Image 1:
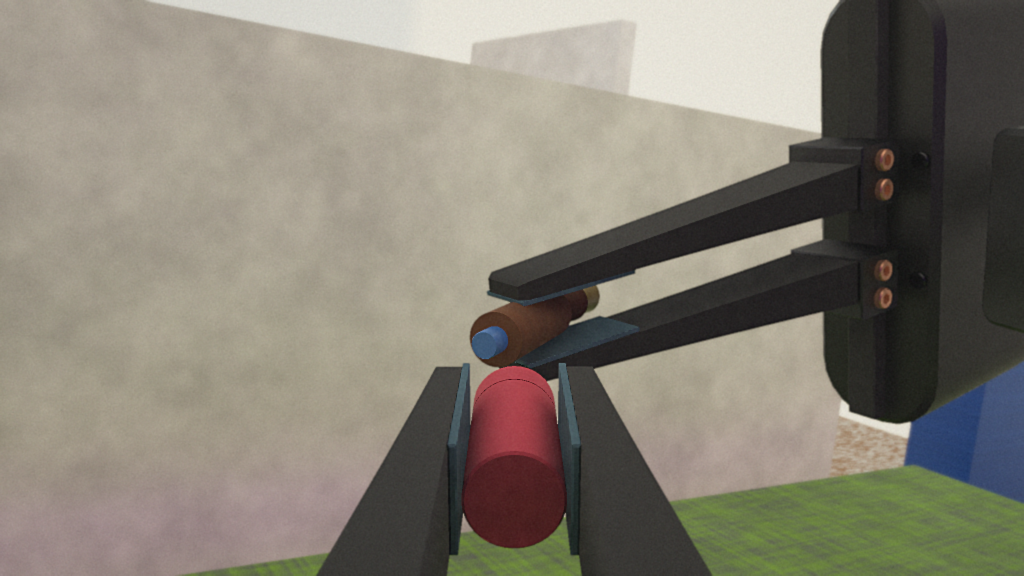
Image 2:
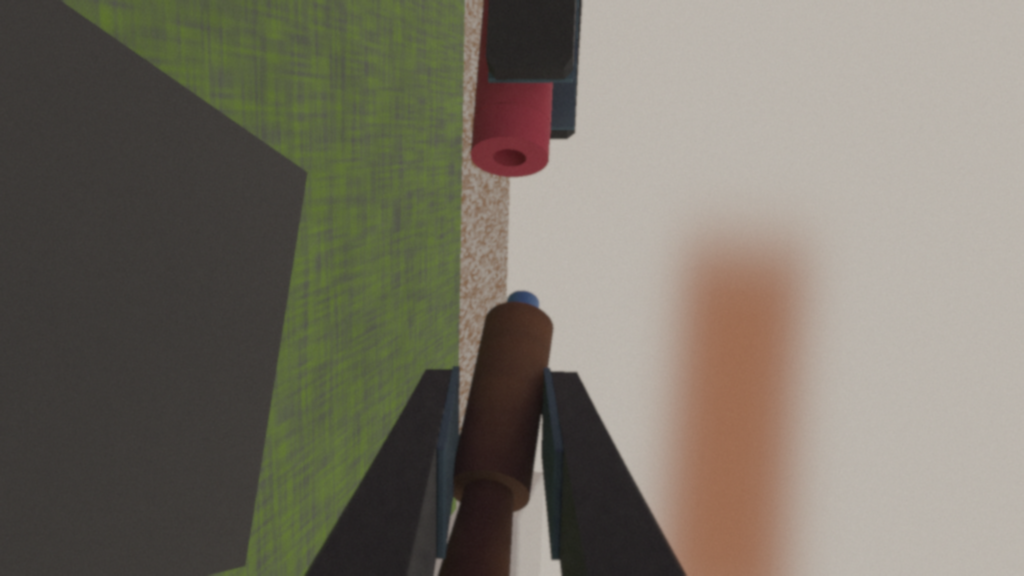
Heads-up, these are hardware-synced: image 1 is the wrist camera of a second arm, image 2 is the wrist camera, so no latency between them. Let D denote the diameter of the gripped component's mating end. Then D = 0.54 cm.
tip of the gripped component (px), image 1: [484, 345]
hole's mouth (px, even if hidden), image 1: [514, 404]
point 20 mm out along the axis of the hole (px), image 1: [514, 367]
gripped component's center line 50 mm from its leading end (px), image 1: [568, 302]
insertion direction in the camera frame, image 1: [0.00, 0.22, -0.98]
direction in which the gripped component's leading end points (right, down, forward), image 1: [-0.38, 0.15, -0.91]
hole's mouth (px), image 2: [509, 157]
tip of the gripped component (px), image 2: [523, 301]
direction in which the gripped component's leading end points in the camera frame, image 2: [0.14, -0.71, 0.69]
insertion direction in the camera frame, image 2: [0.05, -0.93, 0.37]
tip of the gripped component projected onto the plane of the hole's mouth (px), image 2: [530, 175]
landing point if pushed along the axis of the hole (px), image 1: [479, 386]

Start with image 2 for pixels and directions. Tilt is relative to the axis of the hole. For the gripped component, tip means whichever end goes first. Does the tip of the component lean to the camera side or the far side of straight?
It leans to the far side, by 22°.

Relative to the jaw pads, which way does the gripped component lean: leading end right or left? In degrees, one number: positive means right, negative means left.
8

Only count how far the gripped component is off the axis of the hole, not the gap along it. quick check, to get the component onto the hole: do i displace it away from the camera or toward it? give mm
toward the camera, 5.4 mm

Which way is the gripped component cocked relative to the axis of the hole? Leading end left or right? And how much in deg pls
right, 5°
